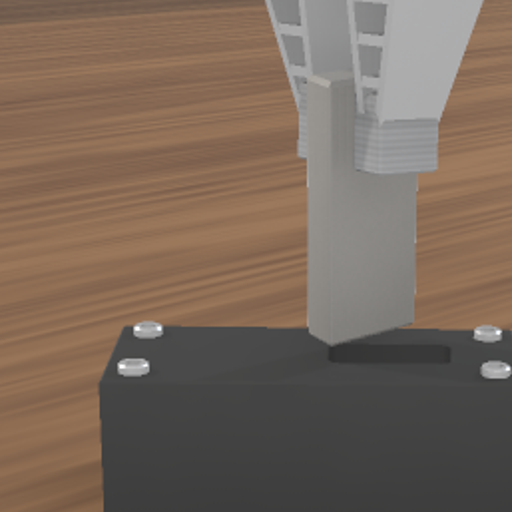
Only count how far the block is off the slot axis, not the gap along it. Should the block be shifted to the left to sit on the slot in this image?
No

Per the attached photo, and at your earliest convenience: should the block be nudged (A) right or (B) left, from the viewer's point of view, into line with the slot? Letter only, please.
A

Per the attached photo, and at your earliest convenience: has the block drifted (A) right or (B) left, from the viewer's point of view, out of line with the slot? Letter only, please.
B

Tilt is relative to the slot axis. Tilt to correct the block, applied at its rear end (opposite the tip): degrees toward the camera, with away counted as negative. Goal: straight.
-5°

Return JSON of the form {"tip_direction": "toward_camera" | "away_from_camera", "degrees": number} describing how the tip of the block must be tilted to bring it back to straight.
{"tip_direction": "toward_camera", "degrees": 5}

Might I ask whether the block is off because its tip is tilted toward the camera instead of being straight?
No

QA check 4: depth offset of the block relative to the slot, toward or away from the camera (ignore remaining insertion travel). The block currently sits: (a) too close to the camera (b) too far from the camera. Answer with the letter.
b

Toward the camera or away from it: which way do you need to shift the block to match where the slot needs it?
Toward

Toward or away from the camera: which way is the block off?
Away from the camera

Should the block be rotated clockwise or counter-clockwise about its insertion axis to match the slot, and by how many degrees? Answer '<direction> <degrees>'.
clockwise 36

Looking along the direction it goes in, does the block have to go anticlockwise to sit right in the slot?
No

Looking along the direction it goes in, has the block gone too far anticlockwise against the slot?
Yes
